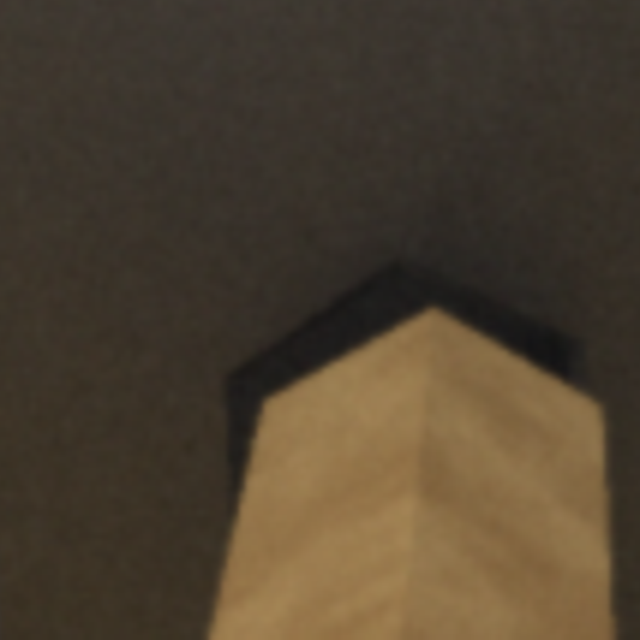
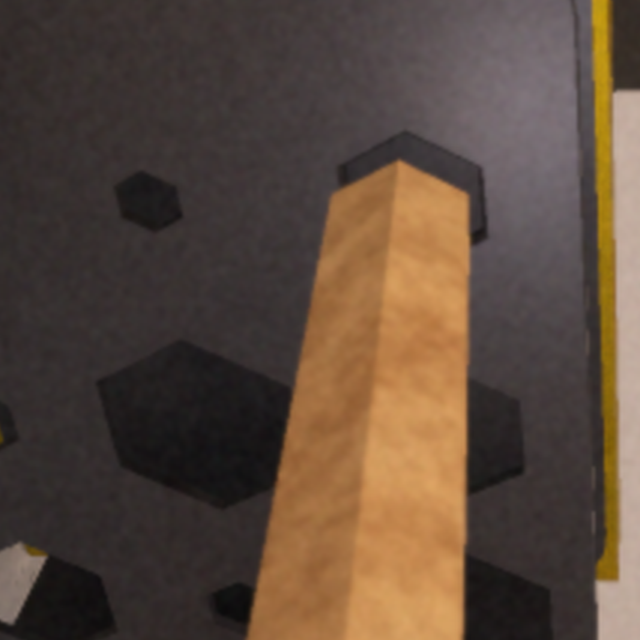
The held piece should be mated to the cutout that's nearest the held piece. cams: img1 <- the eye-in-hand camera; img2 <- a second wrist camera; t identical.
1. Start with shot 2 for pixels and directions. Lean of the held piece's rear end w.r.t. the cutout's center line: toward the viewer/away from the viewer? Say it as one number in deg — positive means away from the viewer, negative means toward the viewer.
-3

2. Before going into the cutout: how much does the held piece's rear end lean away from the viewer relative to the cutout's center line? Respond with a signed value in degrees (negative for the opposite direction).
-3

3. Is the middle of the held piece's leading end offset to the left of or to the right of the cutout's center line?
left

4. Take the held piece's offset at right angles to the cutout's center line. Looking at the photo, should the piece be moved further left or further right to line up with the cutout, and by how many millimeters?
Further right, 0.8 mm

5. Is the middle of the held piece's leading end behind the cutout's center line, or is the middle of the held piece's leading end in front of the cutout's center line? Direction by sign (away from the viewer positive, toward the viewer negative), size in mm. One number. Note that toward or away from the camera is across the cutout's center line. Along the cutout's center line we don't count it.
+0.7

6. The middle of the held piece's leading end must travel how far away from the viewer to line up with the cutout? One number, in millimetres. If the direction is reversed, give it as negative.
-0.7

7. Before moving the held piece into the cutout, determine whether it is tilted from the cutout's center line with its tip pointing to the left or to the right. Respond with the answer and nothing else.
left

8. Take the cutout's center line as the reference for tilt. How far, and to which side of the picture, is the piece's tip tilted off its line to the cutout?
6° to the left

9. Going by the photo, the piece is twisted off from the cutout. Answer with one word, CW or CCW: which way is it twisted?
CW

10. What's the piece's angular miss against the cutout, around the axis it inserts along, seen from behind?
4 degrees clockwise
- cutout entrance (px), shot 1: [411, 463]
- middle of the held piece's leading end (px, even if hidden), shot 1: [432, 490]
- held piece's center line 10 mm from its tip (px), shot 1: [425, 578]
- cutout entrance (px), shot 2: [413, 203]
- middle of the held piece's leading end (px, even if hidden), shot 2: [401, 223]
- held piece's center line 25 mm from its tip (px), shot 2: [391, 328]
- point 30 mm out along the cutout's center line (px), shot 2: [377, 332]
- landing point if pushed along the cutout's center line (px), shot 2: [406, 205]
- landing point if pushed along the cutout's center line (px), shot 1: [427, 455]

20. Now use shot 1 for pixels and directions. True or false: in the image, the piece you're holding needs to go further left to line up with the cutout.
True

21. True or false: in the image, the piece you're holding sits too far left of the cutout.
False
